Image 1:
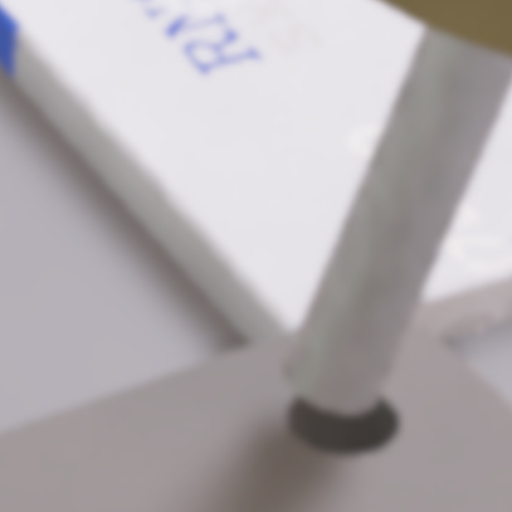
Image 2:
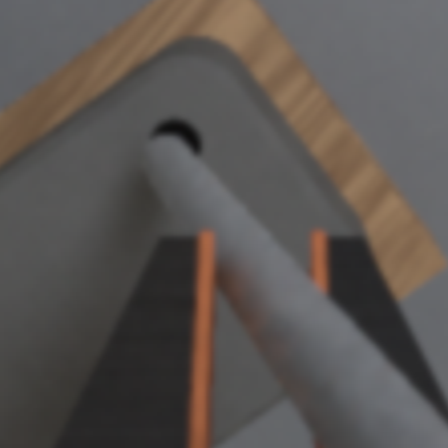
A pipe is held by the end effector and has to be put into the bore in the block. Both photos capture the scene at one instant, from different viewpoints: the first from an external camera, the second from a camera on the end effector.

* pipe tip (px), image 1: (331, 380)
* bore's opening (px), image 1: (343, 419)
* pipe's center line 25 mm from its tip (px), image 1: (450, 99)
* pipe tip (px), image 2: (164, 158)
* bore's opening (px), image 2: (175, 144)
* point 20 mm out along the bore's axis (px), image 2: (163, 176)
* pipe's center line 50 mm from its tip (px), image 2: (235, 249)
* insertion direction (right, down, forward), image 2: [0.00, -0.07, 1.00]
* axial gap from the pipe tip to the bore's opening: 4.4 mm
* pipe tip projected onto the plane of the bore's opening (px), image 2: (167, 152)
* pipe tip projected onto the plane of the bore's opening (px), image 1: (325, 428)
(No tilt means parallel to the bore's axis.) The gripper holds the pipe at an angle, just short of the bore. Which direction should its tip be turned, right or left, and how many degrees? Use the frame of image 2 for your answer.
Right, 13.5 degrees
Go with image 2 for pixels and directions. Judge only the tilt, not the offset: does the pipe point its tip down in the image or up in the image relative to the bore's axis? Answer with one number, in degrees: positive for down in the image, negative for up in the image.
1.9
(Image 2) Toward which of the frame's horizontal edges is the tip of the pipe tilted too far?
Toward the bottom edge
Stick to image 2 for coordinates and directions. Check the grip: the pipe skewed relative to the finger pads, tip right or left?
left
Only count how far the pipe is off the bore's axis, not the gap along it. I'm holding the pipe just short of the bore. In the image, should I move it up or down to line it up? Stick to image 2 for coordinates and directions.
up
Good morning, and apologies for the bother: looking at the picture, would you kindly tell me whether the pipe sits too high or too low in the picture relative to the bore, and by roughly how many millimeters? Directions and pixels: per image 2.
Too low, by 1.2 mm
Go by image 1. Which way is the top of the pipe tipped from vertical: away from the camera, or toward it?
away
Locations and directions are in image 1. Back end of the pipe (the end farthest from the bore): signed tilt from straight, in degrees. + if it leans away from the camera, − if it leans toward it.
2.5°
